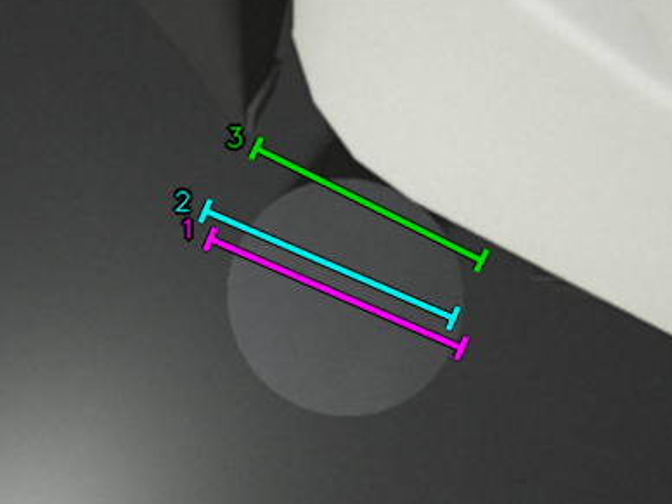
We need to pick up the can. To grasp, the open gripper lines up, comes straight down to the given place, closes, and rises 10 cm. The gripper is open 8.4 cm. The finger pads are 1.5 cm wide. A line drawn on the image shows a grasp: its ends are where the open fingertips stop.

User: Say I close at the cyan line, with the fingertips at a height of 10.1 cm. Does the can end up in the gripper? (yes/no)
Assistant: yes
